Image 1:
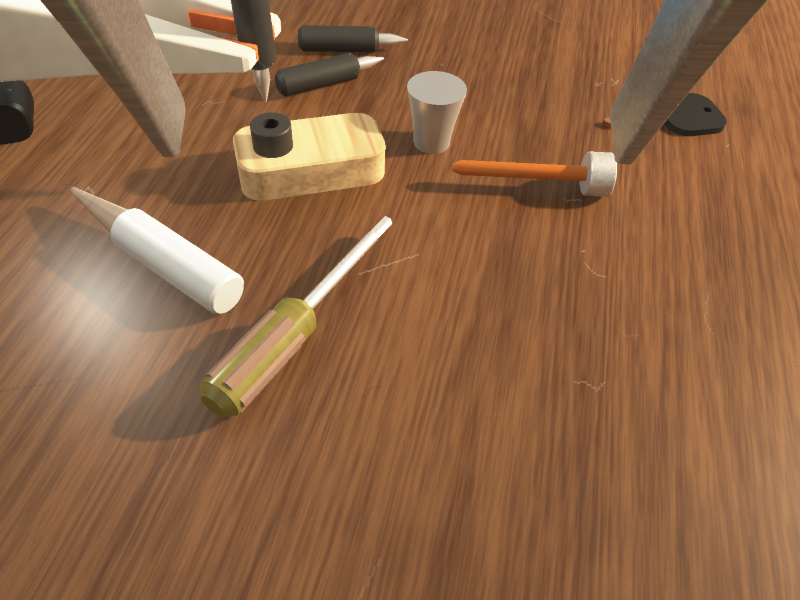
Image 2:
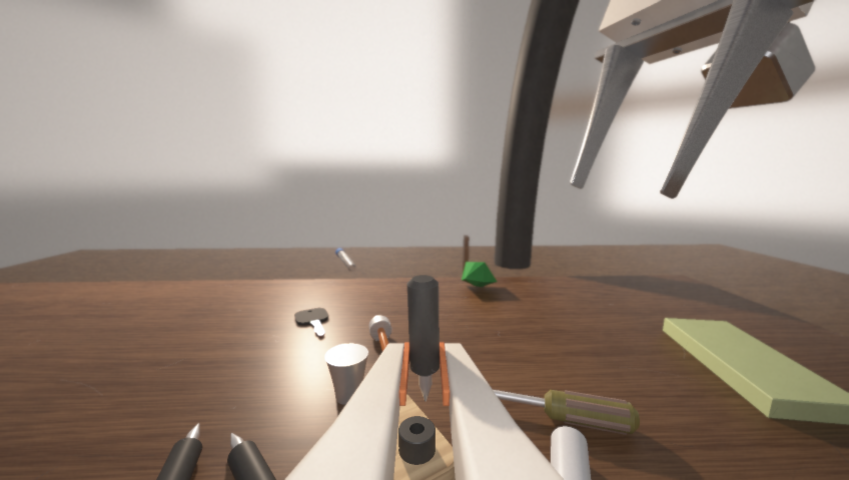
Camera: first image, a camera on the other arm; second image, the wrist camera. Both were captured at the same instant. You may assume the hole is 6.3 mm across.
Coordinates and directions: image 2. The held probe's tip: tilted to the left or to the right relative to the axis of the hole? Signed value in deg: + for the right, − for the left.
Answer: 1
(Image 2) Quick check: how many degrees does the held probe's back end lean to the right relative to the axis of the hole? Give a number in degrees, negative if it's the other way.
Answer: -1
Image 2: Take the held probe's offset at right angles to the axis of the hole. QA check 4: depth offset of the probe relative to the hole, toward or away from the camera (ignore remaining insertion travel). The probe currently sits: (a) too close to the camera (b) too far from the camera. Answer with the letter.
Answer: b
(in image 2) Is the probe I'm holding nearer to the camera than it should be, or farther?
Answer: It's farther than it should be.
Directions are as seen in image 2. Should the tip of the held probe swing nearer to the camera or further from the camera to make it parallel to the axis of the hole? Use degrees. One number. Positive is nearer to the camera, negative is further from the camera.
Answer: 3
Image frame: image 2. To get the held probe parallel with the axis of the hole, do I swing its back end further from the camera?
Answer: Yes
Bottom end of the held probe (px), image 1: (265, 101)
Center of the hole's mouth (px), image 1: (270, 123)
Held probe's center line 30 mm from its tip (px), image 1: (252, 20)
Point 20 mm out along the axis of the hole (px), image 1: (264, 76)
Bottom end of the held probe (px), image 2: (425, 400)
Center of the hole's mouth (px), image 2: (416, 428)
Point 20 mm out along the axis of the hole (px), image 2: (416, 385)
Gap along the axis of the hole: 12 mm
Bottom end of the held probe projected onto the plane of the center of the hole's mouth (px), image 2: (425, 426)
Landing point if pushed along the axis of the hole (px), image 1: (269, 129)
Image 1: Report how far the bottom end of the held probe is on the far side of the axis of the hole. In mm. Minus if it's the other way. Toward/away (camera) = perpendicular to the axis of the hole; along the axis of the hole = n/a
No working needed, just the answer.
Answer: -4
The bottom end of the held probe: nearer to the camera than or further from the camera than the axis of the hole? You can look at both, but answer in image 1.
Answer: Nearer
